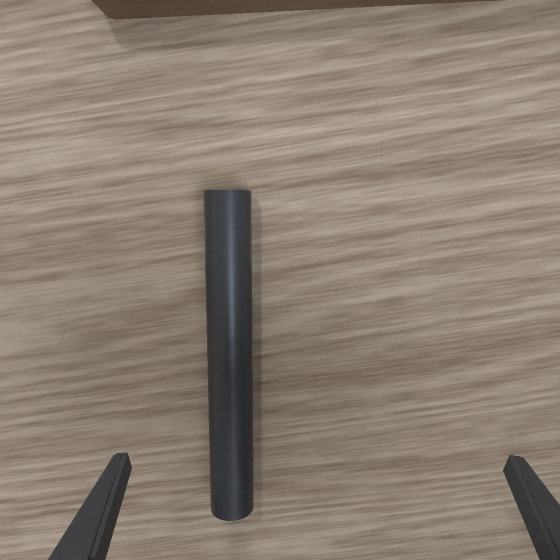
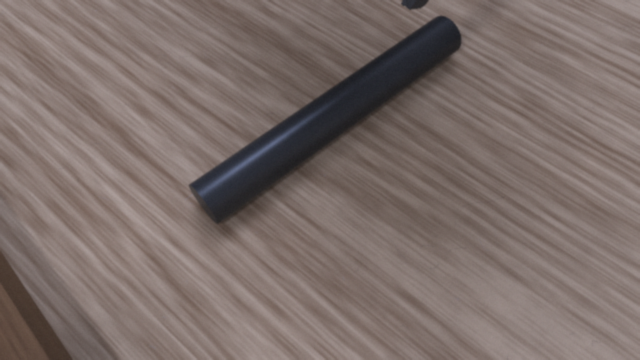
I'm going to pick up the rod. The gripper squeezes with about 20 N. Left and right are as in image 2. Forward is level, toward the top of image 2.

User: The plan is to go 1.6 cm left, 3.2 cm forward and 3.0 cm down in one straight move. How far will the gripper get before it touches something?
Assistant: All the way
